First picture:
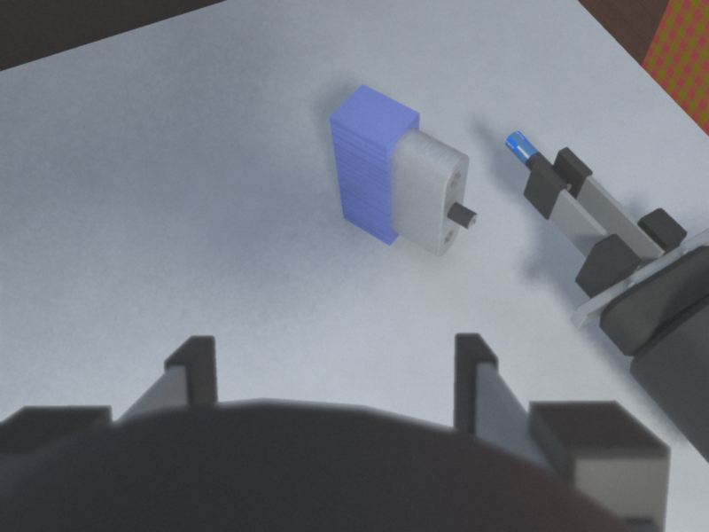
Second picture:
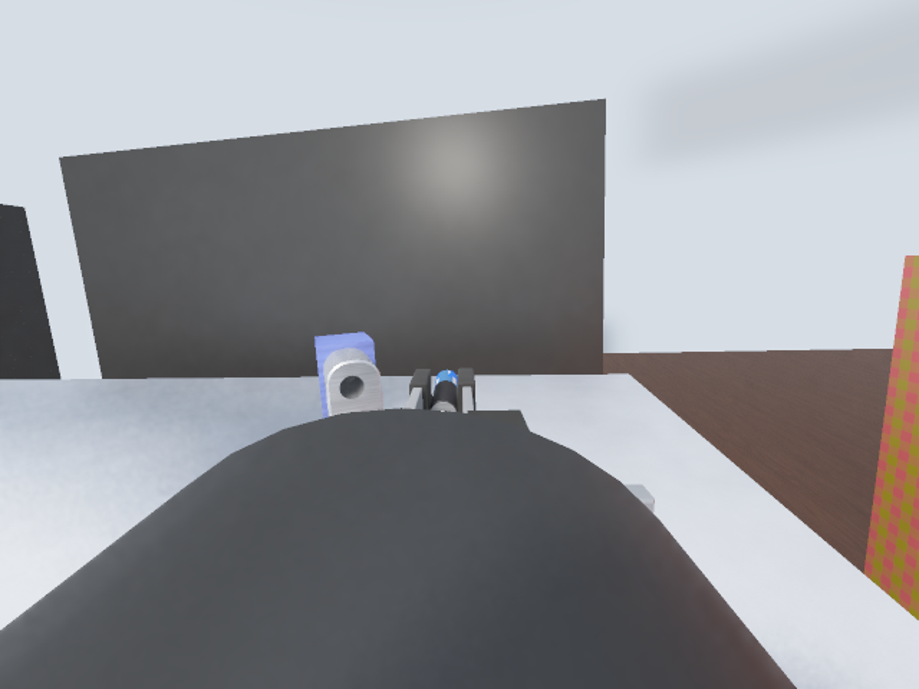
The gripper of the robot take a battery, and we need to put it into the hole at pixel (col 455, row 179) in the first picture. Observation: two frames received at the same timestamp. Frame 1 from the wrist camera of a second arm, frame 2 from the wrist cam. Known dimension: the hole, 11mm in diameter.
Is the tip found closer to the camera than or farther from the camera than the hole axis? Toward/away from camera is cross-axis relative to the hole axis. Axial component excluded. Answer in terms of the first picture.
Farther
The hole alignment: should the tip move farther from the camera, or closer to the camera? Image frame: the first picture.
Closer
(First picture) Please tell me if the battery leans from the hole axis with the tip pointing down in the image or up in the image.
Up
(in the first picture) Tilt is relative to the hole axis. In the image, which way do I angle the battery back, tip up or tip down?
Tip down
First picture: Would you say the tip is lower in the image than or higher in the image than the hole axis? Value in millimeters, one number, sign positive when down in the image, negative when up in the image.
-33.3
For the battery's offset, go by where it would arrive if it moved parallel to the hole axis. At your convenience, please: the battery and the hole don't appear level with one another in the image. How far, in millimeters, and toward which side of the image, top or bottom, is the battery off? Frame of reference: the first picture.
Toward the top, 33.3 mm
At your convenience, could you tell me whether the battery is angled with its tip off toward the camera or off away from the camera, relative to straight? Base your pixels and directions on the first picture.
Away
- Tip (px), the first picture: (512, 138)
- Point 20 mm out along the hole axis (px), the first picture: (487, 197)
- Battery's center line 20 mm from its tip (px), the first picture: (535, 161)
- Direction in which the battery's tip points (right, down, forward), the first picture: [-0.51, -0.74, 0.44]
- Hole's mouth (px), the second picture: (352, 387)
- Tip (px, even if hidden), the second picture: (447, 380)
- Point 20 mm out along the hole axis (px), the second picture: (357, 399)
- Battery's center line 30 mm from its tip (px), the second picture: (444, 401)
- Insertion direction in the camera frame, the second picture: [-0.37, -0.12, 0.92]
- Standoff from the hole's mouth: 9.2 mm
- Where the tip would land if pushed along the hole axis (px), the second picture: (441, 376)
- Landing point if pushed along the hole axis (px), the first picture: (498, 131)
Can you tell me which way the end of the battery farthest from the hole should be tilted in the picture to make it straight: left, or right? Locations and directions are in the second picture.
Right
